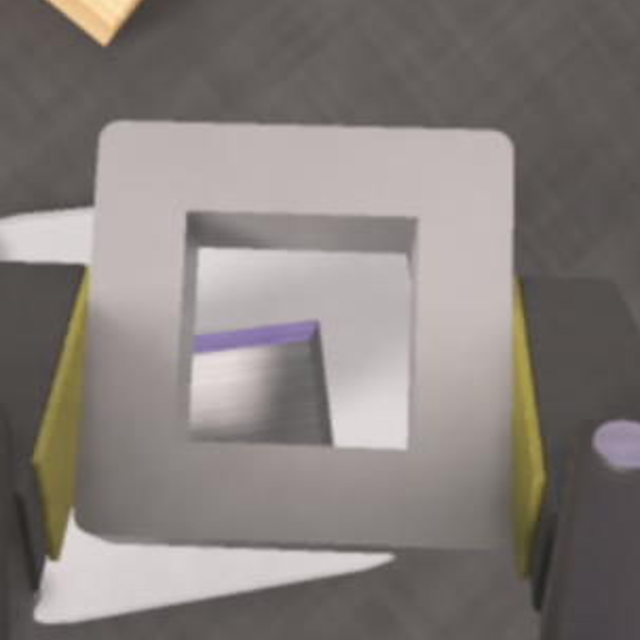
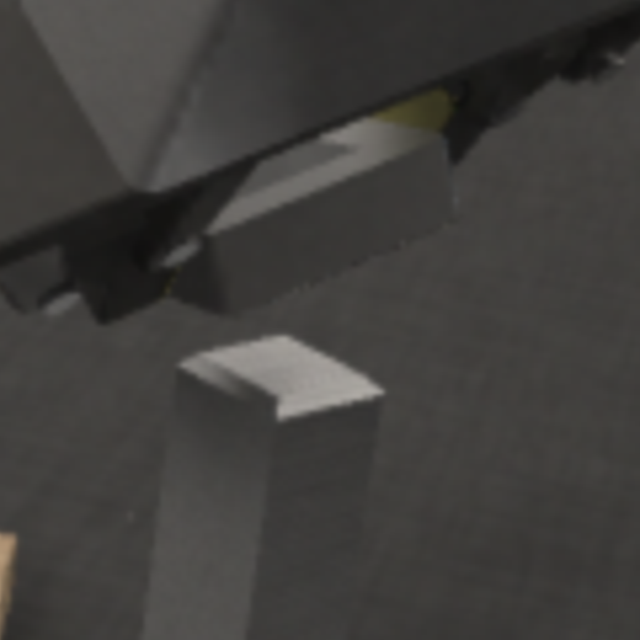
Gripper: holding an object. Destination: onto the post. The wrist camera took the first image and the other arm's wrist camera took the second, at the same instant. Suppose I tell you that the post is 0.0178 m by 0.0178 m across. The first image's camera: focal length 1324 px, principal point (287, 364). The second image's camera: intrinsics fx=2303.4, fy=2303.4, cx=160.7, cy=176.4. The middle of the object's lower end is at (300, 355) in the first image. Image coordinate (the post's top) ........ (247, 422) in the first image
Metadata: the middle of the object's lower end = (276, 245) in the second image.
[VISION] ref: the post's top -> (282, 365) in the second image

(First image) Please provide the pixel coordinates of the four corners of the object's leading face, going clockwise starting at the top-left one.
(120, 165), (497, 175), (494, 558), (94, 543)
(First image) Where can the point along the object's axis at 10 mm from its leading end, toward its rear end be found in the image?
(298, 328)
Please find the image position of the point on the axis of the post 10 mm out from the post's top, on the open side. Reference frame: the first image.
(273, 428)
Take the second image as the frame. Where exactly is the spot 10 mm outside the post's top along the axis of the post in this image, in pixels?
(293, 288)
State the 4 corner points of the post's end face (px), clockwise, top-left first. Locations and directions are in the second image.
(199, 353), (284, 335), (364, 376), (279, 397)
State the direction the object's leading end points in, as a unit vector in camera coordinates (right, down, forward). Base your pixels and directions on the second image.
[0.24, 0.93, 0.27]
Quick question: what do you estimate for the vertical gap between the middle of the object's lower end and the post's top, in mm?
12.9 mm
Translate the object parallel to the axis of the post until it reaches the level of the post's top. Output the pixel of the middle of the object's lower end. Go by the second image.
(262, 343)
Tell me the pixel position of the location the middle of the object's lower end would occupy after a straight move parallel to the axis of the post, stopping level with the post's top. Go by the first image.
(264, 354)
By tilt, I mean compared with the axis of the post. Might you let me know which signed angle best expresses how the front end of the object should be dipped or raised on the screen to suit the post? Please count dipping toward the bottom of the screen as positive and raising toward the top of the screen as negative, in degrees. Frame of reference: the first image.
-12°
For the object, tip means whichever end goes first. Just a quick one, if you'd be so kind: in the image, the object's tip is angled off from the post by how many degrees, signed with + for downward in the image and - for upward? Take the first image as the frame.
+12°
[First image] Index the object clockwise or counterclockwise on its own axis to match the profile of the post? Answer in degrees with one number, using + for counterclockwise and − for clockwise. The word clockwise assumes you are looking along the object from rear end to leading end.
11
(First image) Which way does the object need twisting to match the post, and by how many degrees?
Counterclockwise, 11°
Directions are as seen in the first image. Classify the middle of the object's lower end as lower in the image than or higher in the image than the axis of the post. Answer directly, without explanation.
Higher
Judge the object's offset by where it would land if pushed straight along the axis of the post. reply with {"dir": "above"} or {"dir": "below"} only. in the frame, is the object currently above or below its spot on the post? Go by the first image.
{"dir": "above"}
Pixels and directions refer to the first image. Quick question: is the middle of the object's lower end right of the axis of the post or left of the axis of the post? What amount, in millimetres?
Right, 1.7 mm
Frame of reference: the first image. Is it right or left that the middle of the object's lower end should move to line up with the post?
Left
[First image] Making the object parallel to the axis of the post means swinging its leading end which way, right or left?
Left
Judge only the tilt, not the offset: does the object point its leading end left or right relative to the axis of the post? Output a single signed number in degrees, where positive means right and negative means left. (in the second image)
21
